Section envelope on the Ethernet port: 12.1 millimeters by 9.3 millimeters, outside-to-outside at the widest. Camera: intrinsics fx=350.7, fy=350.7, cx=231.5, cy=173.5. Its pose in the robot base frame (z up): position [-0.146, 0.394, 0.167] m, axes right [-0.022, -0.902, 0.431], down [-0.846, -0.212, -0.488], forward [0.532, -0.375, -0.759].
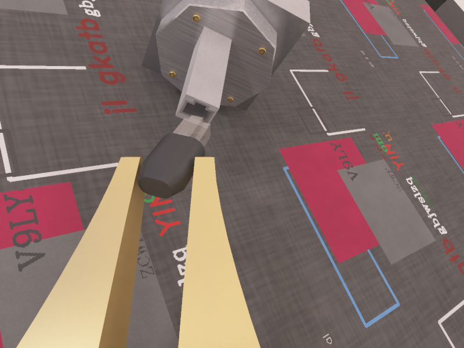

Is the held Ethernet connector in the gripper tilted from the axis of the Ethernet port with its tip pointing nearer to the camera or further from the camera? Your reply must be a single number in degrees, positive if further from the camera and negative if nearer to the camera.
11.8
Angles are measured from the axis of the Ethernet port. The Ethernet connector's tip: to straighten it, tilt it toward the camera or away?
Toward, by 11.8°.
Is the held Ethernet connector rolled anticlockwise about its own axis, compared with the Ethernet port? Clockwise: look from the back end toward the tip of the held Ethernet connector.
yes
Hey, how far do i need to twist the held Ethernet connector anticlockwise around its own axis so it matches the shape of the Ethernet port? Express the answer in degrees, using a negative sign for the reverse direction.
-24.9
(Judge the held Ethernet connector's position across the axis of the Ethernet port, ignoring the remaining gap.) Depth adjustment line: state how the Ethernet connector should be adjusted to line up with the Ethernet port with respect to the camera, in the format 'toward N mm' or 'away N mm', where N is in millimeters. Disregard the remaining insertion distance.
away 8.6 mm
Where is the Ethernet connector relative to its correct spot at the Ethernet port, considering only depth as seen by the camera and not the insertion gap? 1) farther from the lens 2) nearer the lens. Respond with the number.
2
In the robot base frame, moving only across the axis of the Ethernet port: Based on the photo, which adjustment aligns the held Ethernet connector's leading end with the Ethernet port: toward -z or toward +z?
-z
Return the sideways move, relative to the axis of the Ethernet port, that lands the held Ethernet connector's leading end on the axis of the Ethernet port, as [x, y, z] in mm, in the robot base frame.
[0.0, 0.0, -8.8]
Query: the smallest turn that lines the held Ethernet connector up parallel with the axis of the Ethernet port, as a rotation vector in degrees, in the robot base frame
[-1, -8, 16]
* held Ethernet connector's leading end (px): [197, 127]
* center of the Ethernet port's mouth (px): [196, 112]
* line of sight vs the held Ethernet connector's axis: 38.3 degrees
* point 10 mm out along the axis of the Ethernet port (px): [193, 127]
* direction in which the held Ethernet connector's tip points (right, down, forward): [0.29, -0.61, 0.74]
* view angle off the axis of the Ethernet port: 45.8 degrees
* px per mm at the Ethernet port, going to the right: 2.2
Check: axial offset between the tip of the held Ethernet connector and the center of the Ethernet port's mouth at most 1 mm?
no
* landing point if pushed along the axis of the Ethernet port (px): [203, 99]
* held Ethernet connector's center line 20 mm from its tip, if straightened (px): [189, 164]
